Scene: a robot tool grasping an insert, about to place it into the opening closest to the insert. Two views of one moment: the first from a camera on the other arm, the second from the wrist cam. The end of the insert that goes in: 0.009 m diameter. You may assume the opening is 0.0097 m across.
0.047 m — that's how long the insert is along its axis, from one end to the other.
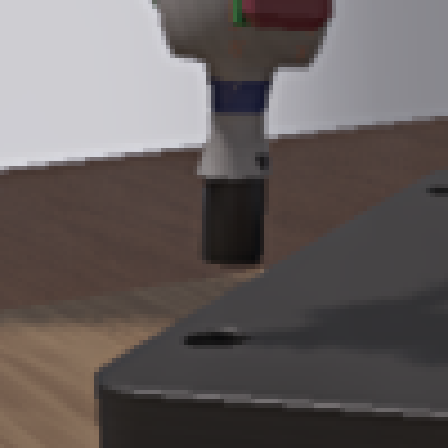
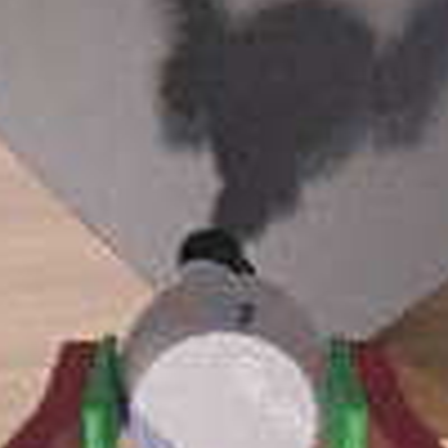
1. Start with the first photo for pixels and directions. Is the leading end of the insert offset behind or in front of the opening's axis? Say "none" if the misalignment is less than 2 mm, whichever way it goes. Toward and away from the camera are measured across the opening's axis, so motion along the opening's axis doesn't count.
none
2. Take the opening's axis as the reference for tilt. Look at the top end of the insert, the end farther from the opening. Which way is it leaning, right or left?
Right
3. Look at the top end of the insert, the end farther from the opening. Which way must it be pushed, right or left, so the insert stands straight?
Left
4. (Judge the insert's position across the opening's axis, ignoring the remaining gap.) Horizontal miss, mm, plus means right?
3 mm
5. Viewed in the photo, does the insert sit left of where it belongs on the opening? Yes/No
No
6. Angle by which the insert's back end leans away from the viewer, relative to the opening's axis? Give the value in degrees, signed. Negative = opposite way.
3
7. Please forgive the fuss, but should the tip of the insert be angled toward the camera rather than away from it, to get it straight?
No
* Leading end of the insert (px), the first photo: (231, 261)
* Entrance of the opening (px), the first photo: (217, 338)
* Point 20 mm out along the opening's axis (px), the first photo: (208, 202)
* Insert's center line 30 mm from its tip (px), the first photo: (241, 48)
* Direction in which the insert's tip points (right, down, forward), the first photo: [-0.09, 0.96, 0.27]
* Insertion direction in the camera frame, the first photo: [0.01, 0.94, 0.34]
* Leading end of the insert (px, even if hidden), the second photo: (224, 279)
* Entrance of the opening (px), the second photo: (210, 259)
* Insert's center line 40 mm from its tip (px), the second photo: (224, 393)
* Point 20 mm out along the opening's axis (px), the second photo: (209, 319)
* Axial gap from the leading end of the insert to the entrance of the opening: 12 mm
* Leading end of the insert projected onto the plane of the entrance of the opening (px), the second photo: (223, 246)
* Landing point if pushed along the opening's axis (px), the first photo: (235, 339)
